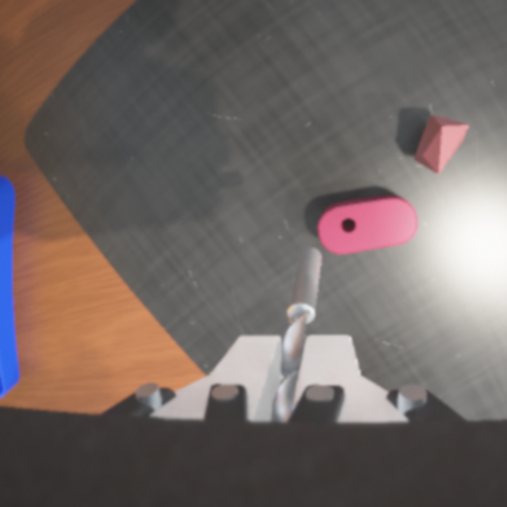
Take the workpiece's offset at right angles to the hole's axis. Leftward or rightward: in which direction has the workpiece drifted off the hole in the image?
Leftward

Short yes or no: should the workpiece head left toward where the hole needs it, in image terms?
No

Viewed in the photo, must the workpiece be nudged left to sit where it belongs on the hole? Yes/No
No

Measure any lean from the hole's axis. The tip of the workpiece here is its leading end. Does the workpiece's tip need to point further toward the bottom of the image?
Yes

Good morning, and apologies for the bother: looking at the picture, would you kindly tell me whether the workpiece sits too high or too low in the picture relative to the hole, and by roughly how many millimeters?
Too high, by 2 mm
